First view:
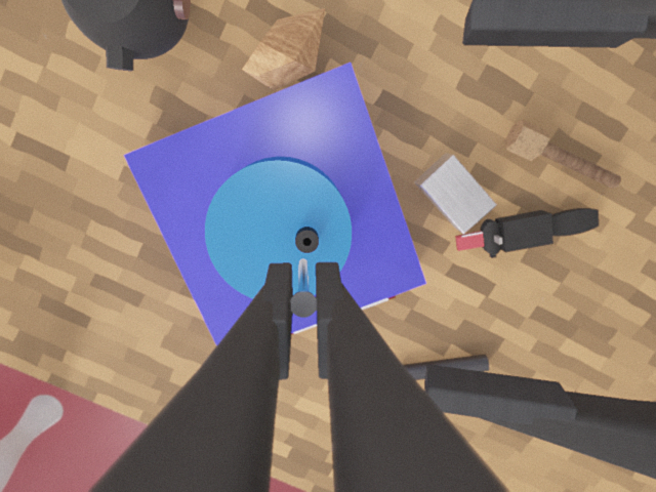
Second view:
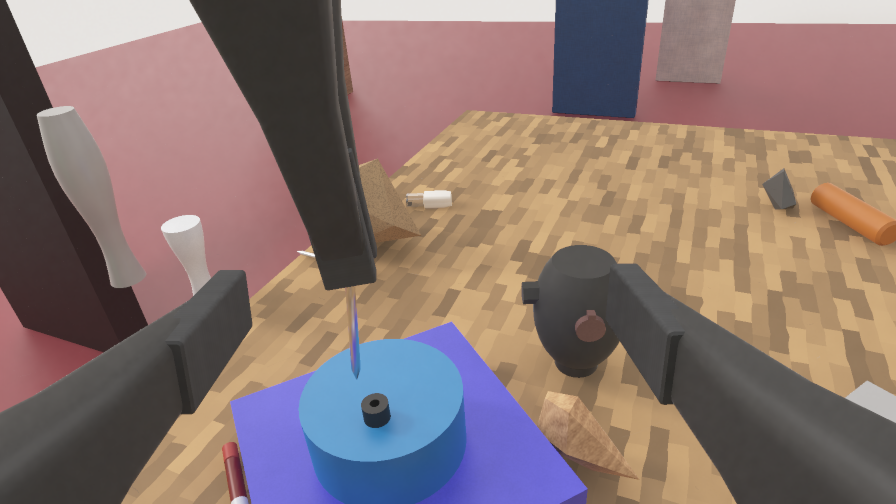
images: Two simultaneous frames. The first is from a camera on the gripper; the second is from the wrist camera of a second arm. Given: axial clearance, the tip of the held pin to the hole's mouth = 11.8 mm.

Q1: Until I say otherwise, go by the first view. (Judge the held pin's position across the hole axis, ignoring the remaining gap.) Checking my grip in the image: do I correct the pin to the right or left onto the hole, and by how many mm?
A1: Right, 1.6 mm
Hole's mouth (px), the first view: (307, 241)
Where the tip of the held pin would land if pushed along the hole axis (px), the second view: (361, 401)
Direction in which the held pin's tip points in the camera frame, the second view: [-0.03, 0.85, 0.52]
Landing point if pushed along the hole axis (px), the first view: (303, 253)

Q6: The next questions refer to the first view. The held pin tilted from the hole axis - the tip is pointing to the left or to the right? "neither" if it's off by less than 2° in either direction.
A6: neither
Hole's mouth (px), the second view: (374, 403)
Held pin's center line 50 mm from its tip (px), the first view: (303, 290)
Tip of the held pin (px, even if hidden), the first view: (303, 260)
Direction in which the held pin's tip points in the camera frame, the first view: [-0.03, -0.16, 0.99]

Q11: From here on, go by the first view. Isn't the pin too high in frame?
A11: No

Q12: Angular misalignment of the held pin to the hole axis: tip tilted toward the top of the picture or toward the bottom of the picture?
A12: Down

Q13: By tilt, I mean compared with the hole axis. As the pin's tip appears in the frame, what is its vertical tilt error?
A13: Tip tilted down
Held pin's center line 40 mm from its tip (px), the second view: (350, 290)
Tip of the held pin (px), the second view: (356, 378)
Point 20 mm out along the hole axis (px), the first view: (307, 254)
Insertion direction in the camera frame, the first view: [-0.03, -0.26, 0.97]
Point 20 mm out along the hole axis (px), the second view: (367, 363)
